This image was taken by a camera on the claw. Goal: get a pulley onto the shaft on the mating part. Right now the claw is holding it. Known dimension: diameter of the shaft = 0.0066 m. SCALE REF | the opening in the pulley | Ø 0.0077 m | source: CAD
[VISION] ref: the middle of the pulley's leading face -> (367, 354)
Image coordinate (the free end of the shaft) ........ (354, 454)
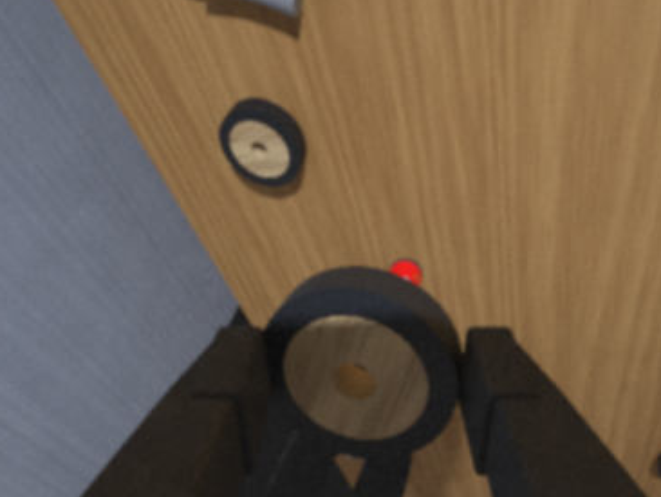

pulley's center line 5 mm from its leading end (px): (360, 368)
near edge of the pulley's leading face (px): (390, 269)
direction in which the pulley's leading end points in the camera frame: [0.24, -0.56, 0.80]
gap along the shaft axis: 5 mm
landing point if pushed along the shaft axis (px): (371, 340)
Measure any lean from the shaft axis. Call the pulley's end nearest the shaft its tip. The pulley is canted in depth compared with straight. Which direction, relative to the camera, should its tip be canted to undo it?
Away from the camera
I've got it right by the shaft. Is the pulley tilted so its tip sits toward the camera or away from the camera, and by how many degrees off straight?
Tip toward the camera, 2°
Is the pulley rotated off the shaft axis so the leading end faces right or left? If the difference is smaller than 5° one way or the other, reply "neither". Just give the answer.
neither
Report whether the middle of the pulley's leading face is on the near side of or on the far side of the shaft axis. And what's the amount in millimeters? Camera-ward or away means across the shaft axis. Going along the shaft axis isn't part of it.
30 mm to the near side
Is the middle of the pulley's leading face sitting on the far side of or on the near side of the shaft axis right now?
near side
